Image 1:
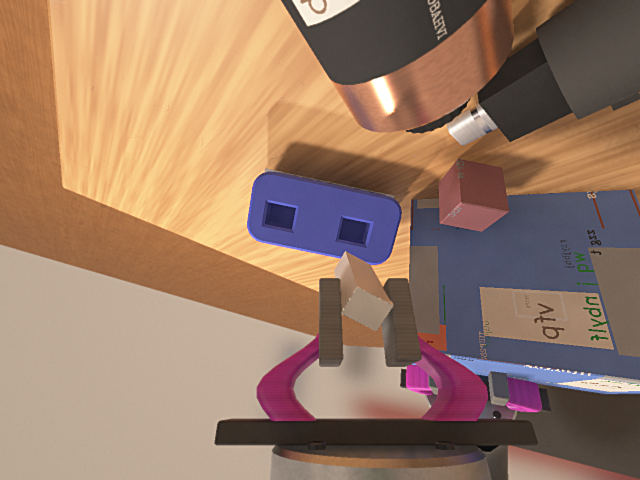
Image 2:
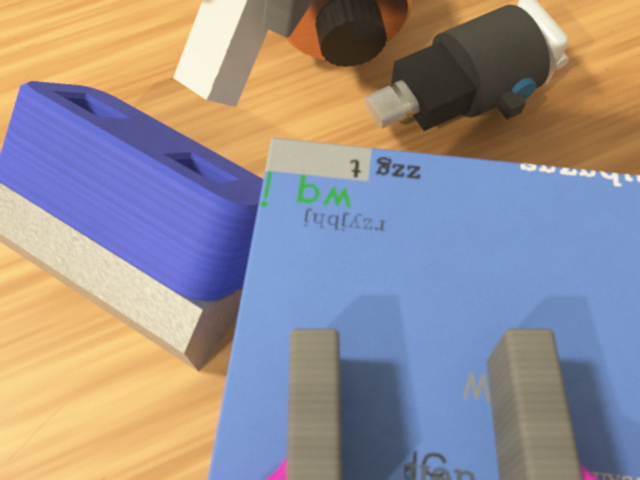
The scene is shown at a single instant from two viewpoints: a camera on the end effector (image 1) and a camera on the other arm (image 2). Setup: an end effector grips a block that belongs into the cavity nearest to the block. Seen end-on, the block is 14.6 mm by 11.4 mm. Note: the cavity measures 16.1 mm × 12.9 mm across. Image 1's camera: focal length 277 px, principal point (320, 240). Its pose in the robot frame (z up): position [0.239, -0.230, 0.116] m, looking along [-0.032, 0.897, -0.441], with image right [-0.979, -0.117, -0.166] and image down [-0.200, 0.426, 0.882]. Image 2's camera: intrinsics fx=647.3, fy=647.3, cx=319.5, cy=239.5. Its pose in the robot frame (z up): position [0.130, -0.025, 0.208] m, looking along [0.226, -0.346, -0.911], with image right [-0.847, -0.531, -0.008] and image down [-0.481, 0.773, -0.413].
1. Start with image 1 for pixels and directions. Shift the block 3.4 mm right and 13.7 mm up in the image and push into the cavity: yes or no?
No. Turn the block 17 degrees counterclockwise, as seen from its back end. Then make that move, and slide it straight in.
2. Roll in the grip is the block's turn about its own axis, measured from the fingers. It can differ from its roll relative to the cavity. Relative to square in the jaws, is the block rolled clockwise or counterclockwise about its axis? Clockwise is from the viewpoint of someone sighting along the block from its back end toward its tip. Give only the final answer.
clockwise
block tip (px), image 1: (352, 267)
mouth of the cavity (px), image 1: (354, 231)
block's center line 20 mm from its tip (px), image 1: (357, 281)
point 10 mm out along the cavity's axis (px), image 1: (356, 235)
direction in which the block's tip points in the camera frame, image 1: [0.00, -0.22, 0.97]
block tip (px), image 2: (205, 92)
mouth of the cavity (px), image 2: (202, 167)
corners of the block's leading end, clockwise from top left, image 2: (173, 78), (203, 85), (236, 107), (206, 100)
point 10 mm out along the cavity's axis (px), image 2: (214, 137)
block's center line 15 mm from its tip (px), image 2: (225, 40)
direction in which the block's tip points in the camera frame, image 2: [-0.42, 0.86, 0.30]
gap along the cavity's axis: 23.3 mm
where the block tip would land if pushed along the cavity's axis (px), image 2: (175, 169)
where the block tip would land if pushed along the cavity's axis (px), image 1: (348, 254)
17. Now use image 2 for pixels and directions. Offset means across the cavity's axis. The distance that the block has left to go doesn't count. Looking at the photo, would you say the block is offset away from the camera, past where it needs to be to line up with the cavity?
No
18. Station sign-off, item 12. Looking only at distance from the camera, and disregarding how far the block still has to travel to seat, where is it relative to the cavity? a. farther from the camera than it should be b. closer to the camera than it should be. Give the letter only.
b
